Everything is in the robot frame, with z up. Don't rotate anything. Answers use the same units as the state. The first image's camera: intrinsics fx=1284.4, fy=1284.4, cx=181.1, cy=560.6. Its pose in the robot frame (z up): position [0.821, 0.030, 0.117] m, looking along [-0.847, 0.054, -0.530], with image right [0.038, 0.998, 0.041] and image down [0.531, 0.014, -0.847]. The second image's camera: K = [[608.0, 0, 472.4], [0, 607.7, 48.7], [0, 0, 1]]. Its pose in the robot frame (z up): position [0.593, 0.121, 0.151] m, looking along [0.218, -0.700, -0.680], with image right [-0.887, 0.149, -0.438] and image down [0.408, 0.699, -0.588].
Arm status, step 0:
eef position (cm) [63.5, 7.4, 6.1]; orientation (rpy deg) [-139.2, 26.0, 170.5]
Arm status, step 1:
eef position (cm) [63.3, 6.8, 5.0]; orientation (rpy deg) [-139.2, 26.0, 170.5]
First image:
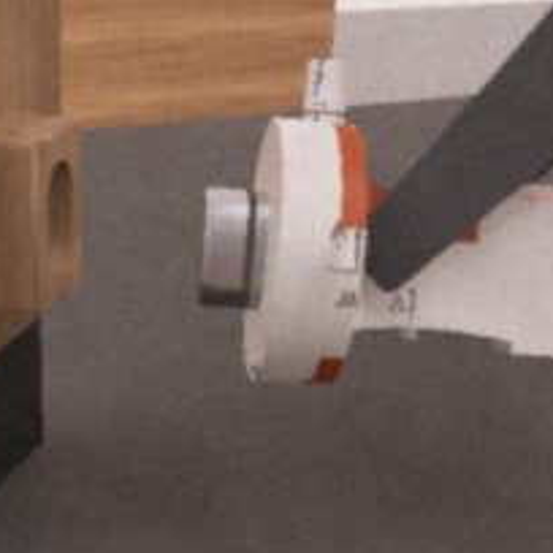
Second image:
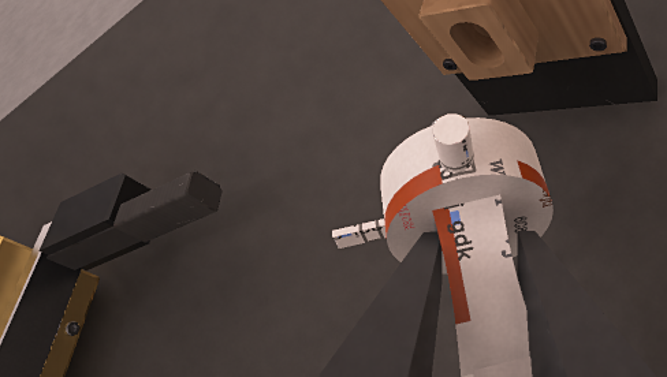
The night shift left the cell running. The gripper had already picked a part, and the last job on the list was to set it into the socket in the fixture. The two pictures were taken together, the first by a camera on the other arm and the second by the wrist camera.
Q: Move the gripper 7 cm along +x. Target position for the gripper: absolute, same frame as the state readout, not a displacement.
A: [70.3, 6.8, 5.0]
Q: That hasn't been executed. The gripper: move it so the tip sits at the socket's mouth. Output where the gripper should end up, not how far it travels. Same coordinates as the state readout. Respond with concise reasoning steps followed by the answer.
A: Now at [63.3, 6.8, 5.0]
Move by [-1.0, -2.1, 0.1]
x: 63.3 - 1.0 = 62.3
y: 6.8 - 2.1 = 4.7
z: 5.0 + 0.1 = 5.1
Answer: [62.3, 4.7, 5.1]
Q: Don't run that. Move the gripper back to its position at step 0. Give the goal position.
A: [63.5, 7.4, 6.1]
